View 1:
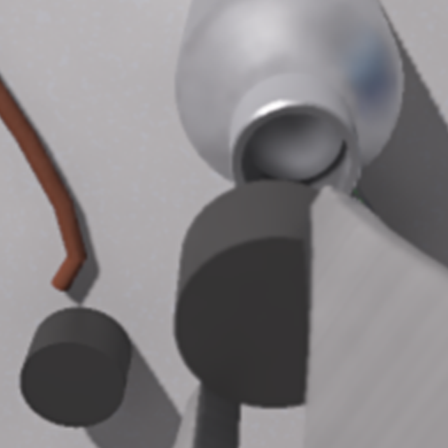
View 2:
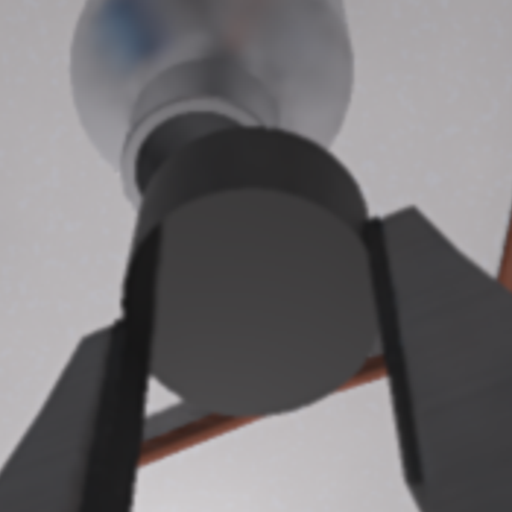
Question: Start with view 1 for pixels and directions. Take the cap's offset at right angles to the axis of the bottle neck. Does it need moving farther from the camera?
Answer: No.

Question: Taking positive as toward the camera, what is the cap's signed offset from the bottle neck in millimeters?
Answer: -4.7 mm

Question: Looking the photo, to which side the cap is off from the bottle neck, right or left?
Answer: Left

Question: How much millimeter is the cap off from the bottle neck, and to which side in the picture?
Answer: 3.6 mm to the left
